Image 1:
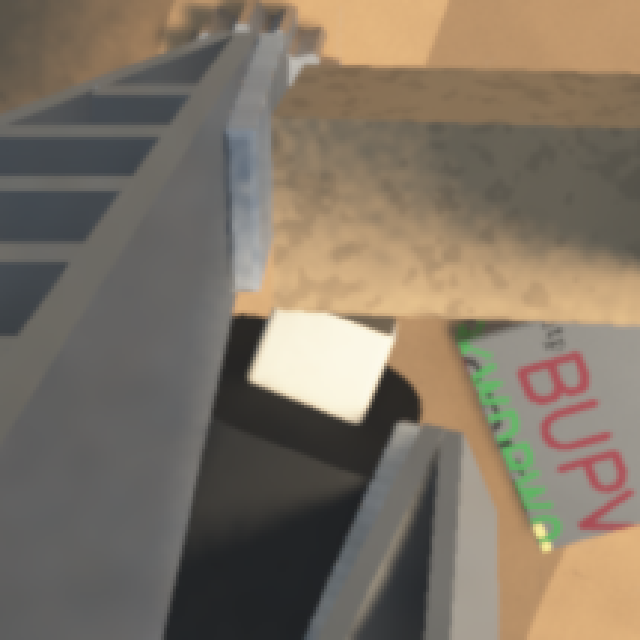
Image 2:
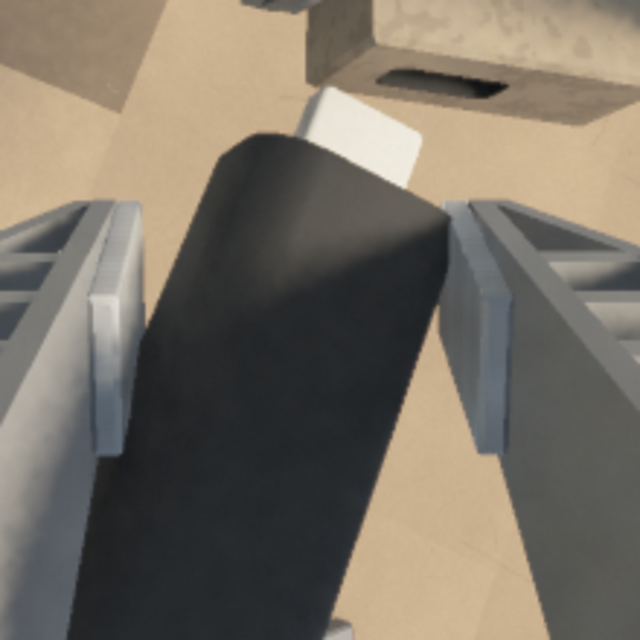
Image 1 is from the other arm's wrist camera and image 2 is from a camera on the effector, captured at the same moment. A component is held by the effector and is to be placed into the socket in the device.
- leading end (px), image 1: [339, 306]
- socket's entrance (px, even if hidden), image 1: [418, 277]
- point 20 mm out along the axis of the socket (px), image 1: [417, 498]
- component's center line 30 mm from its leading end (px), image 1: [226, 595]
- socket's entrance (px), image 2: [442, 84]
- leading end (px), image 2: [366, 115]
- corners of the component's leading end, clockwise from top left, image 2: [310, 96], [327, 84], [423, 135], [404, 145]
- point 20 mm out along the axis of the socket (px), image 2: [444, 304]
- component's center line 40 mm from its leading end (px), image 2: [200, 552]
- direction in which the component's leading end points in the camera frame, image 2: [0.36, -0.85, 0.38]
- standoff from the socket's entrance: 3.5 mm
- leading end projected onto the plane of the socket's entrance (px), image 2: [366, 78]
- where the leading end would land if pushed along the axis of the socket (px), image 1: [339, 266]
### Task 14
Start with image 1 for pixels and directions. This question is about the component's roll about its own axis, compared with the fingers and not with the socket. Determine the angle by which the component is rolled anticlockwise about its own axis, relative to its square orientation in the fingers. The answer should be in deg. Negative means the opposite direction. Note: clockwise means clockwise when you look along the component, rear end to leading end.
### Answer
-22
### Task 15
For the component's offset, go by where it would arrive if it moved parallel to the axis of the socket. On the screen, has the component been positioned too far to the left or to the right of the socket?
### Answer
It has been positioned too far to the left.
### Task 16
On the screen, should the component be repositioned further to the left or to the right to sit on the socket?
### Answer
It should be repositioned further to the right.
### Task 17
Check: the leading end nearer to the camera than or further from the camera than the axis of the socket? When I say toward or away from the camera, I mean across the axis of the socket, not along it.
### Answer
further
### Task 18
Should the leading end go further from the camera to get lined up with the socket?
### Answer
no
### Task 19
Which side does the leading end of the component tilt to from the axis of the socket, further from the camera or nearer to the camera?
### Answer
nearer
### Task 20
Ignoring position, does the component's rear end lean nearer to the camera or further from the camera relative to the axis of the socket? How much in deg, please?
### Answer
further, 4°
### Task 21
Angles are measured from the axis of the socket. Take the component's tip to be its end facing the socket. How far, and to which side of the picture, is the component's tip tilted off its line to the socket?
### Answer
20° to the right
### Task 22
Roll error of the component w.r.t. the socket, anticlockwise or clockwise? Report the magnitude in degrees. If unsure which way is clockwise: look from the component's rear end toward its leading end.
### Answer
0°
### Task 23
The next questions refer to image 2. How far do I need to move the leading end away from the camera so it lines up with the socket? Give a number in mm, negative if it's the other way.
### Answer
1.7
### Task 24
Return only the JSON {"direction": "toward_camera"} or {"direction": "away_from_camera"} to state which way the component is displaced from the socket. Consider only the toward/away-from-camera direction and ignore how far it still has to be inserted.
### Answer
{"direction": "toward_camera"}
